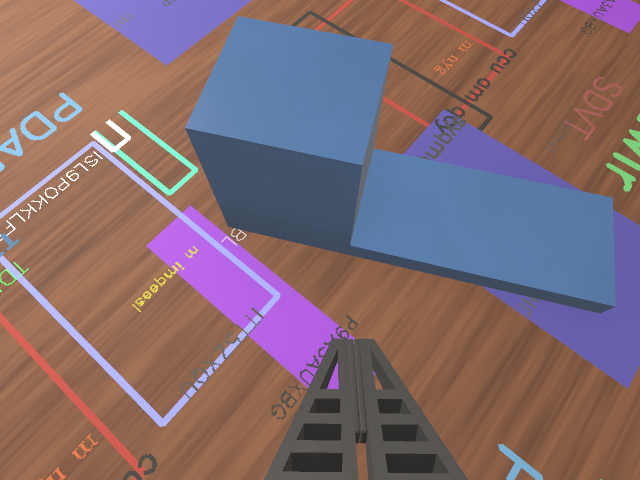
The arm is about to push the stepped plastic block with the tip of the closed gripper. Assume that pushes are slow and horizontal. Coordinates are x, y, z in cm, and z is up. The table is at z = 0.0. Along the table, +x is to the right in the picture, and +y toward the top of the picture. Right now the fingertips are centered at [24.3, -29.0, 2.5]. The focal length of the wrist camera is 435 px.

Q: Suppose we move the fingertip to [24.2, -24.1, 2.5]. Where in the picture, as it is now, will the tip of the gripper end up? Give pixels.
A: [345, 205]

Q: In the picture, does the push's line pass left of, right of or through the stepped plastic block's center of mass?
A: Through it

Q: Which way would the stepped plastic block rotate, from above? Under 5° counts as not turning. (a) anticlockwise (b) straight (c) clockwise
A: b
